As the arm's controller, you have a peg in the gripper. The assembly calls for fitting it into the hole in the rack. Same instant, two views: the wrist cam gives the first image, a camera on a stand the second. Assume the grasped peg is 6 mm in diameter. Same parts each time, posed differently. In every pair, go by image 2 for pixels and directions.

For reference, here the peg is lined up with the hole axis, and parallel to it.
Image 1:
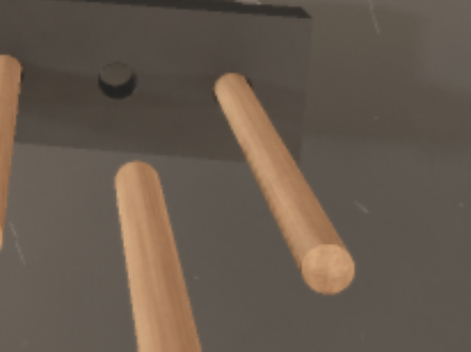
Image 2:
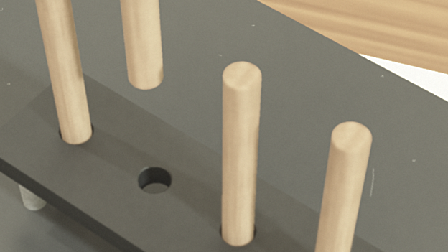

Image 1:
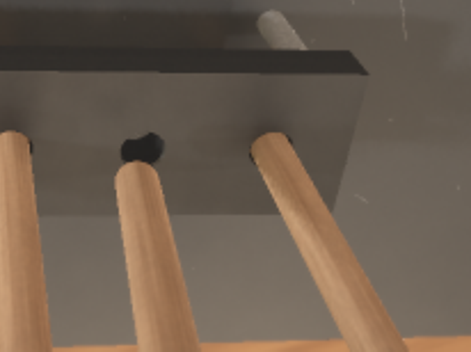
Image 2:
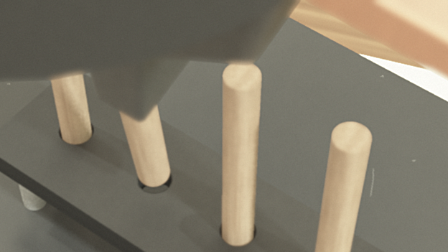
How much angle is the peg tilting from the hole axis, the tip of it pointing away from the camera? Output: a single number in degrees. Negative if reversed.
16

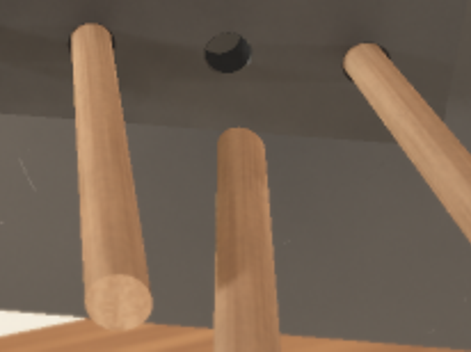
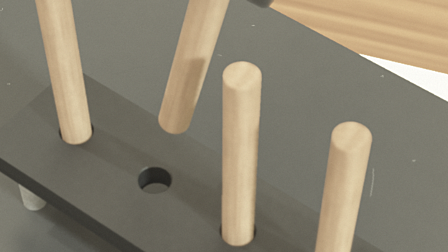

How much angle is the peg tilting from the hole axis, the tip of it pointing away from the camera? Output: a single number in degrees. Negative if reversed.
9

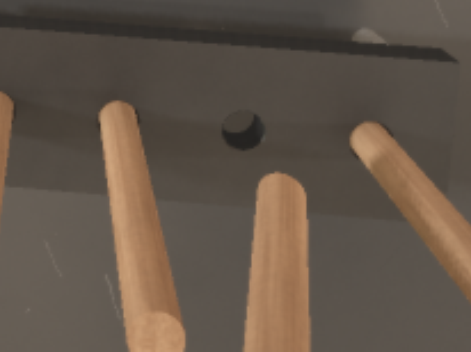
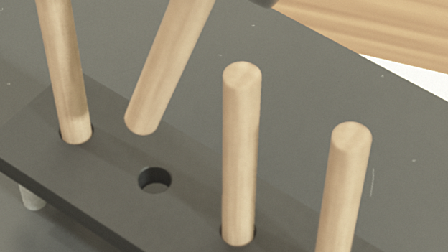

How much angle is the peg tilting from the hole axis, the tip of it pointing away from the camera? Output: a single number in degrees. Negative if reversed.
12

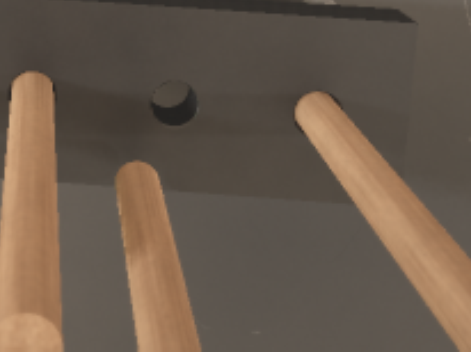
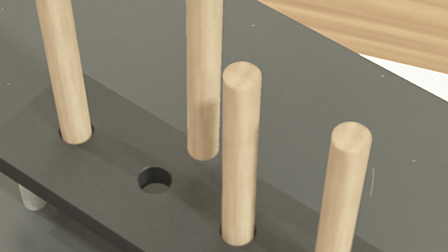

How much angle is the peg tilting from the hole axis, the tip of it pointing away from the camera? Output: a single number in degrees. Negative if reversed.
1
